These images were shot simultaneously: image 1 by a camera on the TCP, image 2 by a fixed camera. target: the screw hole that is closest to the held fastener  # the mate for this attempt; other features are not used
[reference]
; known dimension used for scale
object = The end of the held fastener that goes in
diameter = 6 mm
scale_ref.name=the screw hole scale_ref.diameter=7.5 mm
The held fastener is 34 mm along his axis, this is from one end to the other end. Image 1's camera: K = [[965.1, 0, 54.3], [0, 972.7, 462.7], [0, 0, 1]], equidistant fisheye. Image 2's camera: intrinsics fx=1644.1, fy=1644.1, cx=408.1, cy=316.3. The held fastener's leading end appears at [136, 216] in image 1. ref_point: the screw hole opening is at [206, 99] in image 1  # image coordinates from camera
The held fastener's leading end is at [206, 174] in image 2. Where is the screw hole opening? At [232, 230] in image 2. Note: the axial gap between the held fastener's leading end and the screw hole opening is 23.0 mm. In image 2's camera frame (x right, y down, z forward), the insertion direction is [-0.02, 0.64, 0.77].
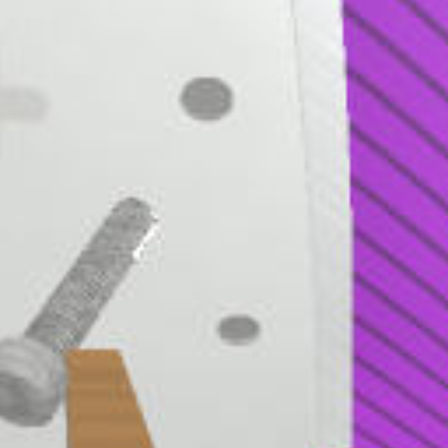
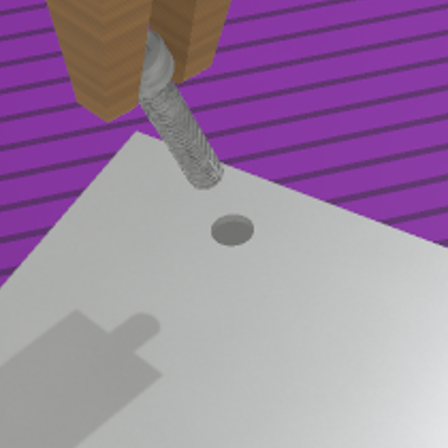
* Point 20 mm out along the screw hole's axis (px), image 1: [206, 181]
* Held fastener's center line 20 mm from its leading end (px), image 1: [69, 313]
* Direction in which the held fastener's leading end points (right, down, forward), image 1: [0.43, -0.71, 0.55]
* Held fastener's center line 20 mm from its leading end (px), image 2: [165, 107]
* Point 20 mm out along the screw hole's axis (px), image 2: [224, 147]
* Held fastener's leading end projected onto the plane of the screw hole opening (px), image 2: [217, 270]
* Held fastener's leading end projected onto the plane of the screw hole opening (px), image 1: [146, 119]

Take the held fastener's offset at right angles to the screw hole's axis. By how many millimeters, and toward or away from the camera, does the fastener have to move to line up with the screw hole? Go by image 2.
8.9 mm away from the camera.

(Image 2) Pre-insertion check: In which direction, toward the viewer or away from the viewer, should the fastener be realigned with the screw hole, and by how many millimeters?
Away from the viewer, 8.9 mm

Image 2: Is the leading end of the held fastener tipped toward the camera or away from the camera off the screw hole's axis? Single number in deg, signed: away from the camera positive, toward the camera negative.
12
